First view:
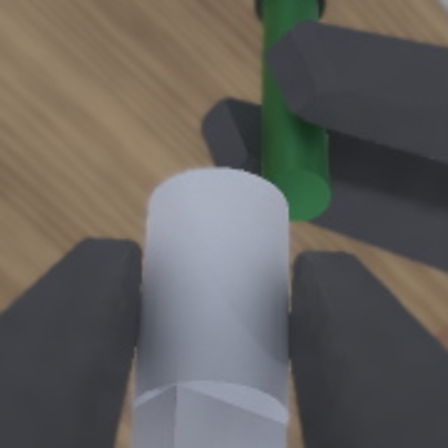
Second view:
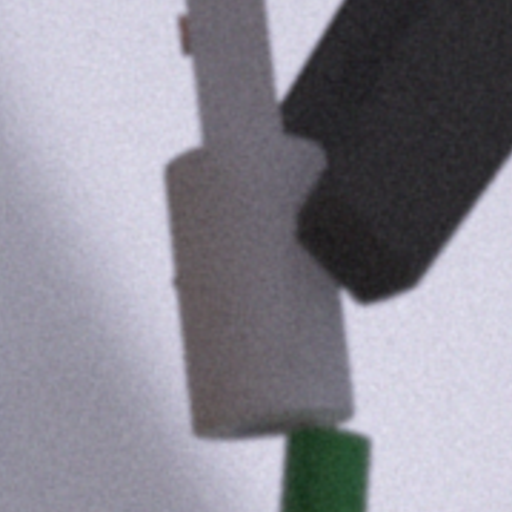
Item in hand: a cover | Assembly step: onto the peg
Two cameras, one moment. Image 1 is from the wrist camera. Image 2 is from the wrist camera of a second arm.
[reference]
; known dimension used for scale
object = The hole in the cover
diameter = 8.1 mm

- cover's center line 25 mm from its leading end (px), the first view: (209, 424)
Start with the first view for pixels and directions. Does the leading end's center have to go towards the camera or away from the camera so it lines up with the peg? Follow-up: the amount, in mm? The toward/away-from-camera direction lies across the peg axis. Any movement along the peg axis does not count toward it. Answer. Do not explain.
away, 0.6 mm
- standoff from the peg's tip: 2.7 mm
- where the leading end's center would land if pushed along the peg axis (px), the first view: (219, 191)
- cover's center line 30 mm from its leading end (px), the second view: (236, 103)
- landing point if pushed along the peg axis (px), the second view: (272, 456)
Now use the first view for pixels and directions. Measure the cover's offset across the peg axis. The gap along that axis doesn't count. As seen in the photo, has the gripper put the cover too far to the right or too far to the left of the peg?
It has put it too far to the left.
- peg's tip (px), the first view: (295, 196)
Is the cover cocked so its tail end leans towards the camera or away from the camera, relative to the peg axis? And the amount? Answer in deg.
away, 14°
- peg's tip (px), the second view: (328, 439)
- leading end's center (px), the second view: (274, 427)
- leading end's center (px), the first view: (218, 207)
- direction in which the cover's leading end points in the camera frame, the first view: [0.05, -0.82, 0.58]
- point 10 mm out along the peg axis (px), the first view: (297, 259)
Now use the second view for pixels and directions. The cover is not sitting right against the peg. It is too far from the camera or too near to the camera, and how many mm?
Too far from the camera, by 6.9 mm.
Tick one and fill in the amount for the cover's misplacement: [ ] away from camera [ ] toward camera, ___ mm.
Away from camera, 6.9 mm
